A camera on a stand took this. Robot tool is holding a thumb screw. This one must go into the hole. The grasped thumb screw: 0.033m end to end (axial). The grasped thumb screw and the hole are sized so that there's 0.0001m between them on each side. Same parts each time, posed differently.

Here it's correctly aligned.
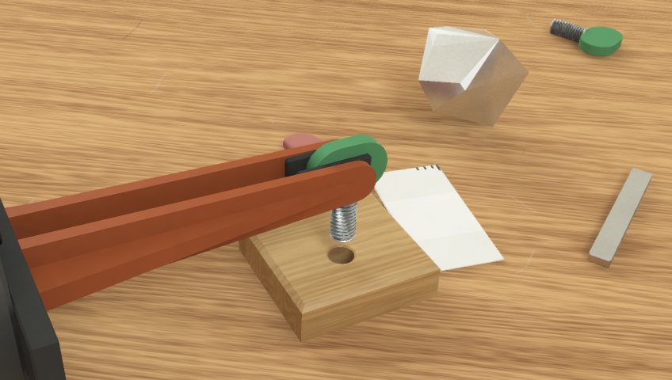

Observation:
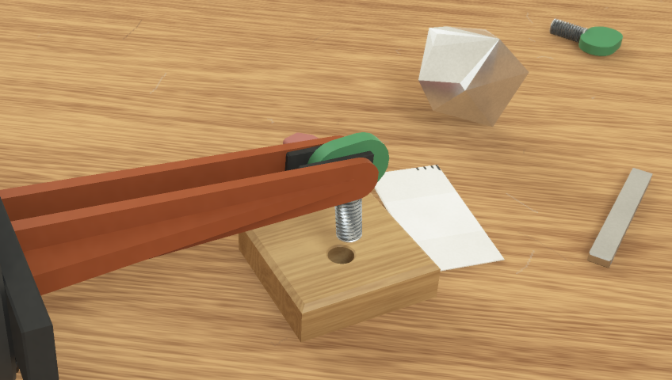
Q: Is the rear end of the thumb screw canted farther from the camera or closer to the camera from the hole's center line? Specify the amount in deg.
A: 1° closer
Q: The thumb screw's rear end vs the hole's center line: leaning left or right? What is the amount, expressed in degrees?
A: 4° left
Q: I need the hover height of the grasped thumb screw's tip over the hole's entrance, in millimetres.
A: 10.4

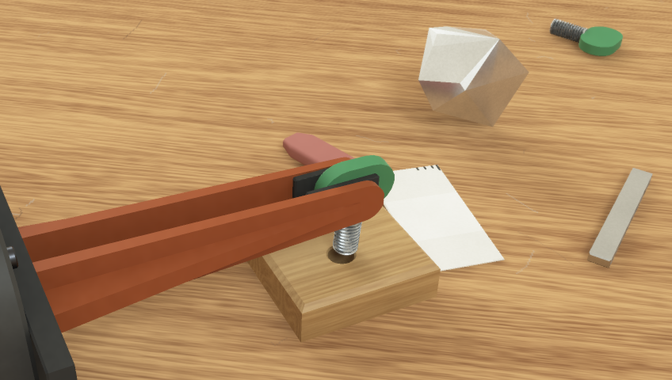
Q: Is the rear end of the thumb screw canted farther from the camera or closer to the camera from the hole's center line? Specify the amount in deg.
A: 5° closer
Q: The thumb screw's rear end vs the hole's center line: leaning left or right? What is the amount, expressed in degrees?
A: 3° right
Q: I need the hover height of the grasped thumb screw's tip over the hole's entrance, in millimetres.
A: 1.4

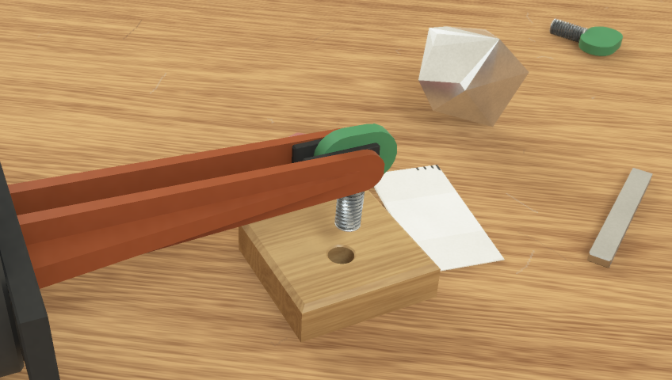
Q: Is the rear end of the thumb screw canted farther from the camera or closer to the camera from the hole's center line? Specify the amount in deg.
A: 0°
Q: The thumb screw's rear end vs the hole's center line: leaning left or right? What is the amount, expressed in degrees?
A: 2° right
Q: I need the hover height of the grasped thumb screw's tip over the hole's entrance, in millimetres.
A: 12.1

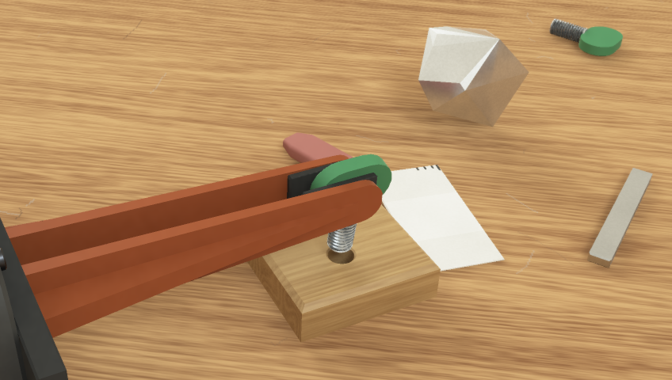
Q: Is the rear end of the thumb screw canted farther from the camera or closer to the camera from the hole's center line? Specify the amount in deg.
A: 9° closer
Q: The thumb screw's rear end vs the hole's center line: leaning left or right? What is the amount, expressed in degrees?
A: 5° right
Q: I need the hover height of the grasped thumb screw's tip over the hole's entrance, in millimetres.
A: 5.2

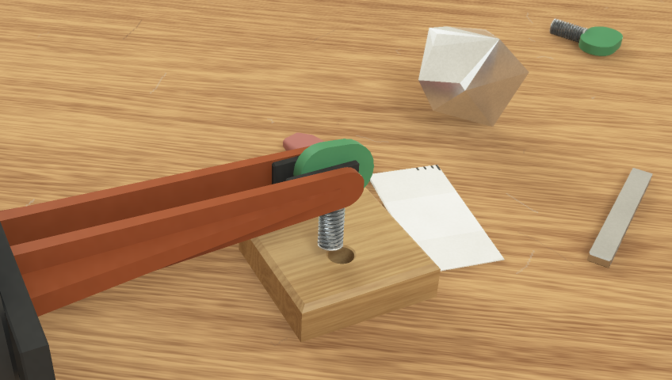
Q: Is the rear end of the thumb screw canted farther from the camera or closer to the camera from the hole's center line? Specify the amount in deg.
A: 11° farther
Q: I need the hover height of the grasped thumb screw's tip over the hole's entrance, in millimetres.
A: 4.3

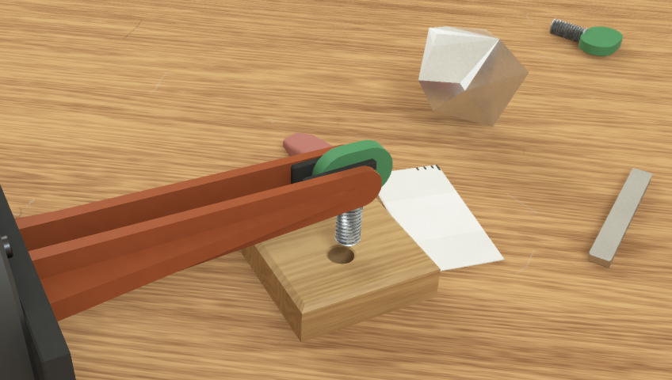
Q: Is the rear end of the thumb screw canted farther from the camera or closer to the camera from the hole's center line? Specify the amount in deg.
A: 0°
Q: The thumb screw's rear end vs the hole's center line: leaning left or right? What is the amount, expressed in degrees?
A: 0°
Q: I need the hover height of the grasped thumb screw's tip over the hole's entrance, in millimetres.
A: 5.2

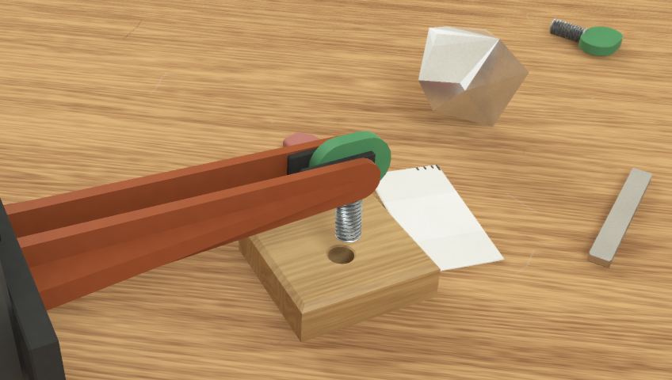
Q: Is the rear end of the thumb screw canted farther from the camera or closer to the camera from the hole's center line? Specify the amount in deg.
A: 3° farther
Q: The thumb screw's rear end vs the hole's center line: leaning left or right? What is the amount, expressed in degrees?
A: 2° left
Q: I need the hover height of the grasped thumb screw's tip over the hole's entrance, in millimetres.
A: 10.0
